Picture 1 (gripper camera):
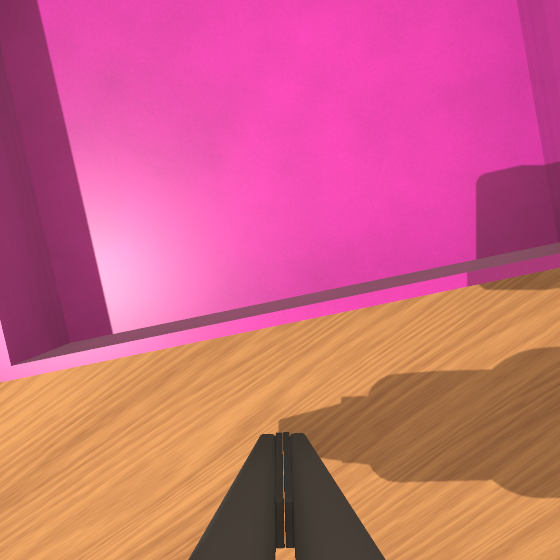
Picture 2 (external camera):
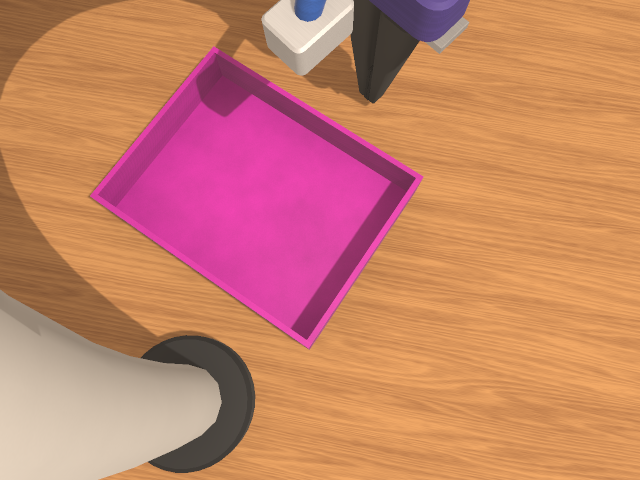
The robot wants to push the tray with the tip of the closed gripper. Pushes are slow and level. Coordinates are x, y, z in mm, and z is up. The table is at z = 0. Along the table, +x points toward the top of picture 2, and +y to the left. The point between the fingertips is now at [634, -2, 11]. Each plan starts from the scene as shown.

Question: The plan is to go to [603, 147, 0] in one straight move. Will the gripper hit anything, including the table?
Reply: Yes.

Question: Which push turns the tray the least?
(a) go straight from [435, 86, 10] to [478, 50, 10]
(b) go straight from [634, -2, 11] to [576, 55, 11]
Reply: (b)

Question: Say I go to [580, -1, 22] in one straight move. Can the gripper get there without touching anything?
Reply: No
